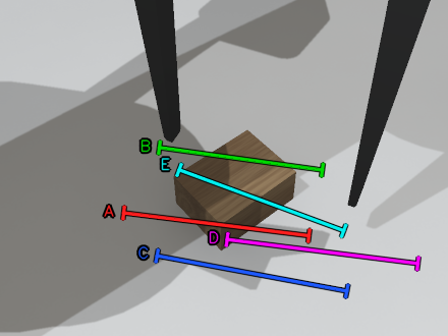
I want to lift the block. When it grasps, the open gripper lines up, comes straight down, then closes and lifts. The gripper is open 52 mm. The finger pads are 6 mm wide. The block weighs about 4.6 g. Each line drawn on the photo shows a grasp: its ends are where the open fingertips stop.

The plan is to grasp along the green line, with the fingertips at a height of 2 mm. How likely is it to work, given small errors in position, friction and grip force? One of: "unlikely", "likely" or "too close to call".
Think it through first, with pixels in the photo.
Open fingertips: (159, 147) and (322, 170)
Way in: clear.
The fingers overlap it by 11 mm from their tips.
They only catch its edge, so the first finger pushes it aside.
Answer: unlikely
